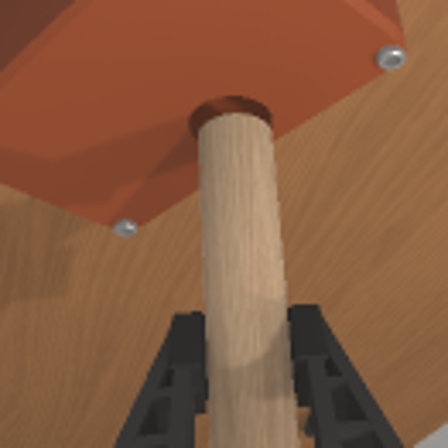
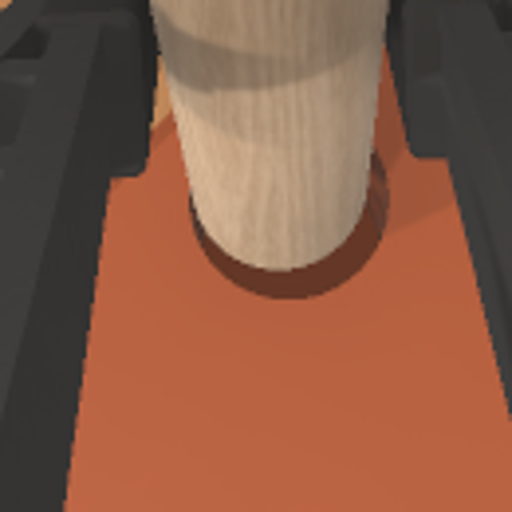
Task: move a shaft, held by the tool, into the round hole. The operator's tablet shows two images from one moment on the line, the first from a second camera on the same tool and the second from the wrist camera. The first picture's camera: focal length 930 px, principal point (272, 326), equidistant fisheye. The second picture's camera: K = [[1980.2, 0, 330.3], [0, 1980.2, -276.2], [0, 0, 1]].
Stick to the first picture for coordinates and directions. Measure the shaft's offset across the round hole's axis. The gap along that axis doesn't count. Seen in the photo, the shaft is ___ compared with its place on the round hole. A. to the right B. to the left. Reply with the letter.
A
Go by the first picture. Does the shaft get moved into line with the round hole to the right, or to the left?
left
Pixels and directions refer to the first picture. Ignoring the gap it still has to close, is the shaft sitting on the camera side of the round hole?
No
